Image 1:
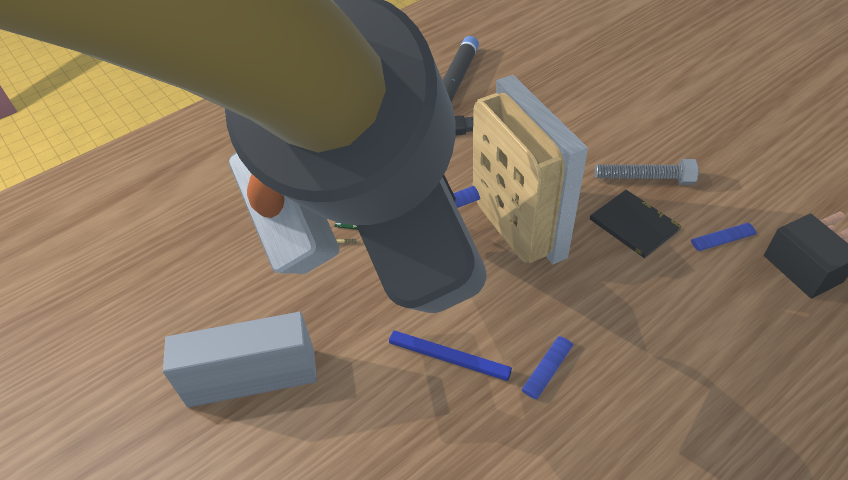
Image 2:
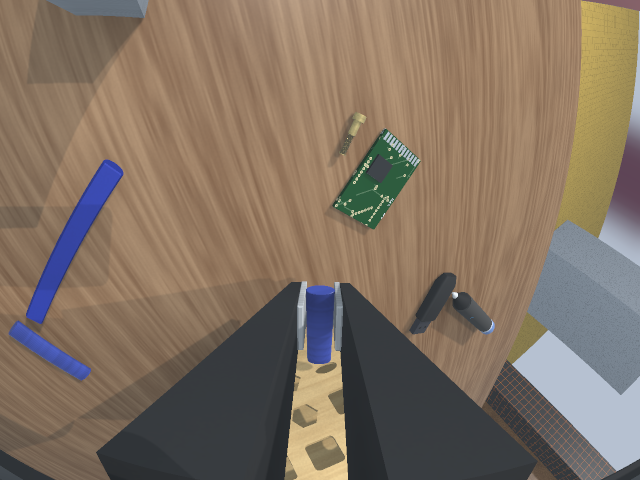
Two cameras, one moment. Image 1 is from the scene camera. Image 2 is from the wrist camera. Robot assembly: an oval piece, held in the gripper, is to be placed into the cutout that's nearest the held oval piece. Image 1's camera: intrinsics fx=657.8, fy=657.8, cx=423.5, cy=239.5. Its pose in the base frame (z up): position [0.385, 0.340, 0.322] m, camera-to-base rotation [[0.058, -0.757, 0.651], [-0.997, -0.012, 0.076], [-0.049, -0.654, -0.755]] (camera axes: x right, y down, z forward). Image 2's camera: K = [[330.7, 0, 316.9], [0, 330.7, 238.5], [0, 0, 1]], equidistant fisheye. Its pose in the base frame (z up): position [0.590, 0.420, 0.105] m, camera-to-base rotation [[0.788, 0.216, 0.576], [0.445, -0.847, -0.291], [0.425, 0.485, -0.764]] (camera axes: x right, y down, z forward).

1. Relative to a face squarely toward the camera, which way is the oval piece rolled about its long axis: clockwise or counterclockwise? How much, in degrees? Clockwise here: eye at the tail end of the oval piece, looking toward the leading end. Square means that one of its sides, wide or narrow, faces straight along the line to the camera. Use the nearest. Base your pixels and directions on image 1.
Can't tell exactly from this view: probably between 2° counterclockwise and 32° counterclockwise. A closer look or another angle would help.
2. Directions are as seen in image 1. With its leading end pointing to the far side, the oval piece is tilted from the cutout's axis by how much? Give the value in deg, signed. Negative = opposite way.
1
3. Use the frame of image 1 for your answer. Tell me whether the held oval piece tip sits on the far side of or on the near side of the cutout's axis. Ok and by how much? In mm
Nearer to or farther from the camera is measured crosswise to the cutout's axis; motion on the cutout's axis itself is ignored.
Near side, 2 mm
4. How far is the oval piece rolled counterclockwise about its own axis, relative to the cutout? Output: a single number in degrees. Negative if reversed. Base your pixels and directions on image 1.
-26
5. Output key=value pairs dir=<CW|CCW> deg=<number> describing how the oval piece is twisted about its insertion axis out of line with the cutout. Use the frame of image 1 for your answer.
dir=CW deg=26
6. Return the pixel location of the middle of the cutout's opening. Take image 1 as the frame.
(484, 184)
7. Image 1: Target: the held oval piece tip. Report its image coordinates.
(477, 192)
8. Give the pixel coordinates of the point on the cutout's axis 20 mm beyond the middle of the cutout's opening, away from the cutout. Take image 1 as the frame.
(456, 195)
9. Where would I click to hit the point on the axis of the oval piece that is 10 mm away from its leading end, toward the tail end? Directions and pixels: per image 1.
(462, 197)
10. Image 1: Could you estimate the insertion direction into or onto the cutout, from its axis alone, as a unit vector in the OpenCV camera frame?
[0.89, -0.36, 0.26]
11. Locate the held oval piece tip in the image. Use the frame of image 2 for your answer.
(319, 359)
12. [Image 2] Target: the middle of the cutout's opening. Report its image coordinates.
(326, 367)
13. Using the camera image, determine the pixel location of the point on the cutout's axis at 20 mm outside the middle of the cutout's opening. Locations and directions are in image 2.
(326, 338)
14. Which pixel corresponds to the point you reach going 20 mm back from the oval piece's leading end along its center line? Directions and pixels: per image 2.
(319, 329)
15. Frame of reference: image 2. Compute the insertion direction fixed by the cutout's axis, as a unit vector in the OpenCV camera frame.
[0.00, 0.84, 0.54]
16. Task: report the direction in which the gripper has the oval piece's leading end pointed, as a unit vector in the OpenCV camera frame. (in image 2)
[-0.01, 0.83, 0.55]
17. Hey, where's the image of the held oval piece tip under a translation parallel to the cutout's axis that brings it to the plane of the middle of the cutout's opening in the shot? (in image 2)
(319, 370)
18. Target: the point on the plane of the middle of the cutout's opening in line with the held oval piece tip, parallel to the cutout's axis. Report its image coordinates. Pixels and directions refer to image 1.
(487, 188)
